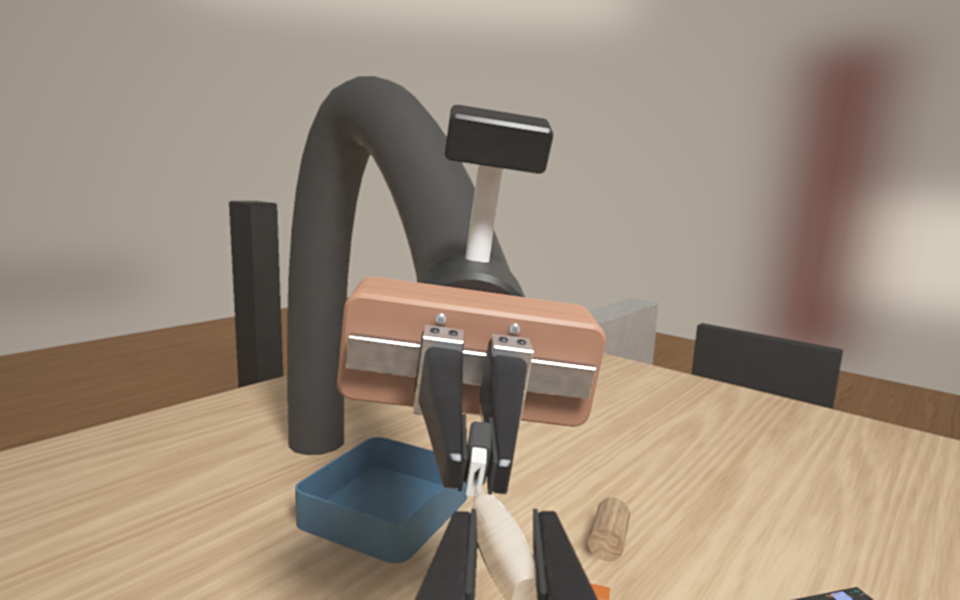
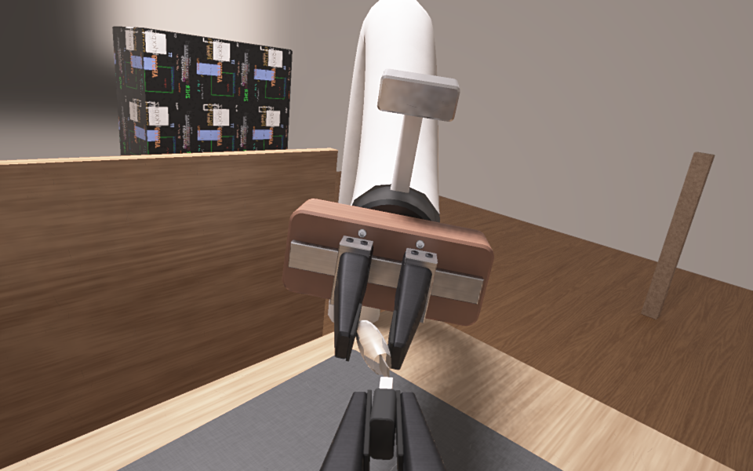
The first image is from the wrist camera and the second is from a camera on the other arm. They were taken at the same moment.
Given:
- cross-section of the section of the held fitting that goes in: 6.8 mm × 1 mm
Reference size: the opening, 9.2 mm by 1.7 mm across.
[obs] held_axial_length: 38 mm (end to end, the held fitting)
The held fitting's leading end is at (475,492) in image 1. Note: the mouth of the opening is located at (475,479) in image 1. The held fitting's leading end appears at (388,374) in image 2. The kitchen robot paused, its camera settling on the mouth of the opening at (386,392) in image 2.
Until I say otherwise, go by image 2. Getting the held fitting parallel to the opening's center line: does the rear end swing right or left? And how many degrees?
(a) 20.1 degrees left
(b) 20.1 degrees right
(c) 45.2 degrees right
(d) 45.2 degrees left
b
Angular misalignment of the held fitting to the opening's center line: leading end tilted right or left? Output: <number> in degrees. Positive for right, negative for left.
+20.1
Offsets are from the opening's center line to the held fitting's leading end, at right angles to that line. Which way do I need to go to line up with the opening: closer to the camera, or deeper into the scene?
Deeper into the scene.
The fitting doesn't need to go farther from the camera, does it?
Yes, it does.
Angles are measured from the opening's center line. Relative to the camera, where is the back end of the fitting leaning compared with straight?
Away from the camera
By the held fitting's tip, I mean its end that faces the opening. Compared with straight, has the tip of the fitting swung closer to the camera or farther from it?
closer
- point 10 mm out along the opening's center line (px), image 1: (474,498)
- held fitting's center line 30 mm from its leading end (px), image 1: (513,567)
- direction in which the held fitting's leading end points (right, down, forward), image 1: [-0.31, -0.32, 0.90]
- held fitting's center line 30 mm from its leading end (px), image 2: (367,337)
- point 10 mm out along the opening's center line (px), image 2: (388,375)
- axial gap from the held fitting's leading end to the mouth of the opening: 9.0 mm
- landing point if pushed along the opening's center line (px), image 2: (386,388)
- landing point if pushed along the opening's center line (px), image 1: (476,475)
